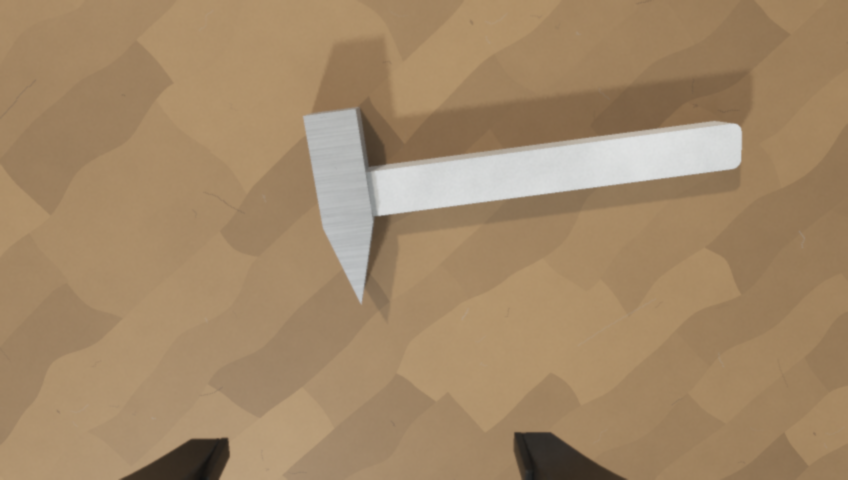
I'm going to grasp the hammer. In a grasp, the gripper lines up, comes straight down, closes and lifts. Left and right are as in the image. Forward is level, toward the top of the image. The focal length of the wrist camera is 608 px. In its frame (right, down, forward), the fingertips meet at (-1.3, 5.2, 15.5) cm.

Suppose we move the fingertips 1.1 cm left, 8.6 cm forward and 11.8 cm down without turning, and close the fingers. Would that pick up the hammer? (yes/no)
no
